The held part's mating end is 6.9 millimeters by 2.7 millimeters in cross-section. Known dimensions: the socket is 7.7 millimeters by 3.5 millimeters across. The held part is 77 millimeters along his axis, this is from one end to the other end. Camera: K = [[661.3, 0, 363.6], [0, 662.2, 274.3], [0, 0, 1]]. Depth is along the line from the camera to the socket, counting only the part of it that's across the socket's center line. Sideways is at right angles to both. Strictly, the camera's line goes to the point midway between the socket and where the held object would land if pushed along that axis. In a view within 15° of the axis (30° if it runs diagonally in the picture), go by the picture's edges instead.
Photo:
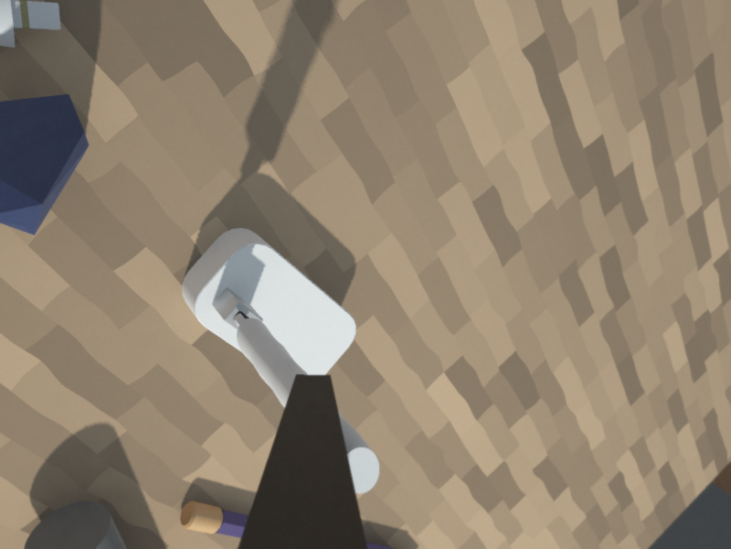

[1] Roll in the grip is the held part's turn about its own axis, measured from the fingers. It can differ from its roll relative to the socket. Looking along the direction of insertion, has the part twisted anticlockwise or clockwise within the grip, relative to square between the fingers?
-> anticlockwise
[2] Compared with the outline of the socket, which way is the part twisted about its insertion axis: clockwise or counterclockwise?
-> It's twisted clockwise.
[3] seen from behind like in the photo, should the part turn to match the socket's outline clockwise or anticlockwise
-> anticlockwise
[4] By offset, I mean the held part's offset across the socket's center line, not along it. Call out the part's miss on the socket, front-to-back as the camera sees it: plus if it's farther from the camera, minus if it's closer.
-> -2.3 mm
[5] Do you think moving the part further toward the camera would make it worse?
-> Yes
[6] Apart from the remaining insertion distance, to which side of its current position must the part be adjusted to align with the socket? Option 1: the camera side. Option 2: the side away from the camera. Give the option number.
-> 2
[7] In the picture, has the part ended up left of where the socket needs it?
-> Yes
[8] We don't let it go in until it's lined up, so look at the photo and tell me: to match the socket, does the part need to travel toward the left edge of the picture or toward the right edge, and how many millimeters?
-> Toward the right edge, 1.4 mm
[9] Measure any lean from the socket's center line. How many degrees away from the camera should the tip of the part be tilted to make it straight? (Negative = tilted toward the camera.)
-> 3.2°
